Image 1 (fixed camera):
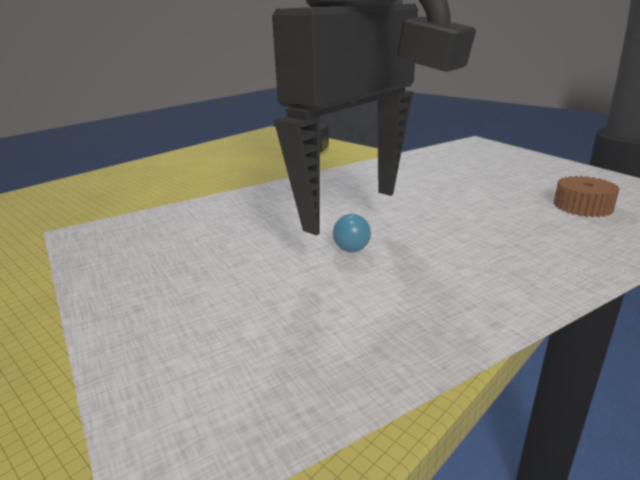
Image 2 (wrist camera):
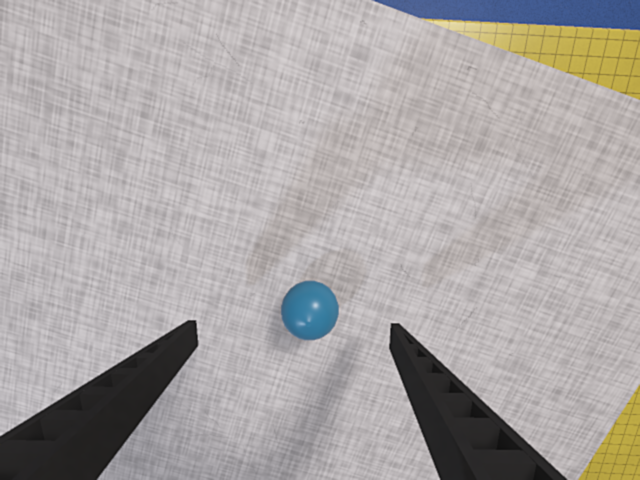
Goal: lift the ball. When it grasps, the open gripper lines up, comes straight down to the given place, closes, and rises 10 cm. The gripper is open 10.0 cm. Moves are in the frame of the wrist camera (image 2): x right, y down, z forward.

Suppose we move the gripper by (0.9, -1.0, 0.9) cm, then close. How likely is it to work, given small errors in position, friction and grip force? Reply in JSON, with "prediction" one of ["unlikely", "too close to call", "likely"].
{"prediction": "too close to call"}

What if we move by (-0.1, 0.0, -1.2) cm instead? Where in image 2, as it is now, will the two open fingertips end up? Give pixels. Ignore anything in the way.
(182, 341) and (393, 345)
